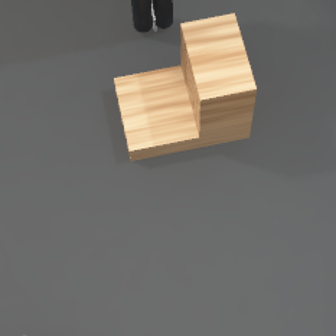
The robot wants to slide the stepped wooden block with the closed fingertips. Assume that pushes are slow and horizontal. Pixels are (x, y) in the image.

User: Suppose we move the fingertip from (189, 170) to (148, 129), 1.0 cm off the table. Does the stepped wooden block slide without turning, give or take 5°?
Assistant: No
